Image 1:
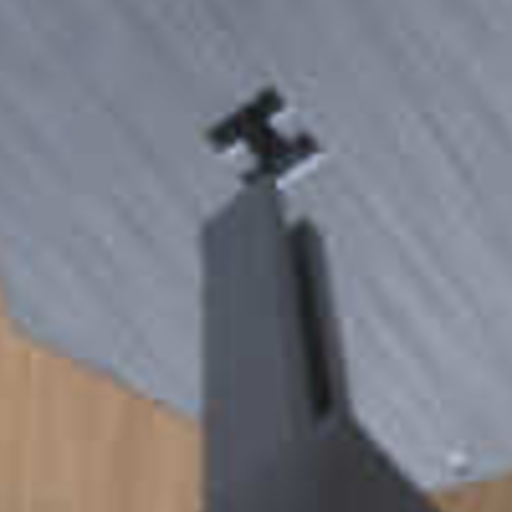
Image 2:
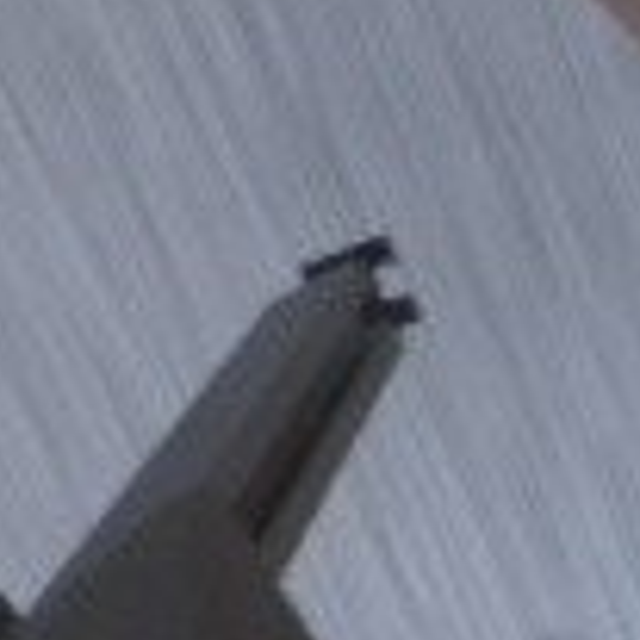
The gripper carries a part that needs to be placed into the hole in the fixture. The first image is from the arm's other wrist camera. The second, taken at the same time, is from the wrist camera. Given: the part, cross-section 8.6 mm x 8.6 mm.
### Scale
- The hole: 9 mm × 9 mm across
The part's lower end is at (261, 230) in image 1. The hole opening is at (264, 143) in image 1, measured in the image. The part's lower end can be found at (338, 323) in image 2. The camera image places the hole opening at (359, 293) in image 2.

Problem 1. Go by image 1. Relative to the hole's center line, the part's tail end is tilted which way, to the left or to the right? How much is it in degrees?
0°
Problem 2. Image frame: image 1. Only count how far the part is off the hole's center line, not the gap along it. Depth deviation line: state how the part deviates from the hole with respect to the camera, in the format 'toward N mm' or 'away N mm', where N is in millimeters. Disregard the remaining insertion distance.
away 2.9 mm
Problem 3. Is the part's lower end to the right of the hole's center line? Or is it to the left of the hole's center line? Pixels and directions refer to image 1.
left
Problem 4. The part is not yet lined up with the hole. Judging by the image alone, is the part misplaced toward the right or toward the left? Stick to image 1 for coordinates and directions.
Toward the left
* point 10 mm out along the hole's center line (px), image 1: (268, 171)
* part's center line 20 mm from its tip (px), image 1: (269, 304)
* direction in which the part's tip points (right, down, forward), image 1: [-0.19, -0.51, 0.84]
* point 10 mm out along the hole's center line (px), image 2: (340, 323)
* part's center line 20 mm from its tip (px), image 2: (291, 395)
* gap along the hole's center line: 19.4 mm
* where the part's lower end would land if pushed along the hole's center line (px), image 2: (376, 266)
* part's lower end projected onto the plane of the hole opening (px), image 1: (256, 170)
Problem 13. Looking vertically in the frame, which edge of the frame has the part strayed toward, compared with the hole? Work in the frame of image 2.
The top edge
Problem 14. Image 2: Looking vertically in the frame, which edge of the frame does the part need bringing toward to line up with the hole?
The bottom edge
